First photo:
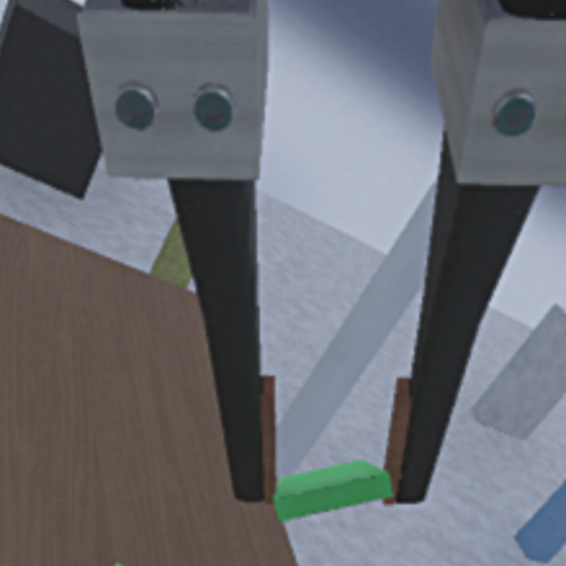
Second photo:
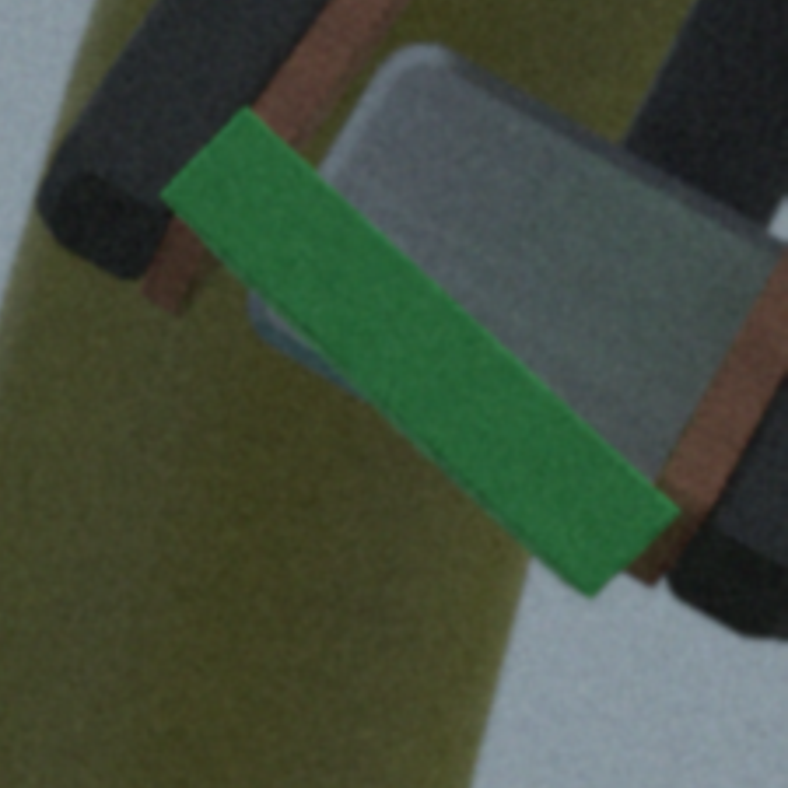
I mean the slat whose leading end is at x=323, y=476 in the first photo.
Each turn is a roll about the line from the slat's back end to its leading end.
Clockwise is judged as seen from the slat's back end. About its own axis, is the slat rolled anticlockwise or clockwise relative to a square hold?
anticlockwise
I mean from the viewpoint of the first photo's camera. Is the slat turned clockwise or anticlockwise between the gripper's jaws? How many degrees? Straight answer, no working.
14° anticlockwise
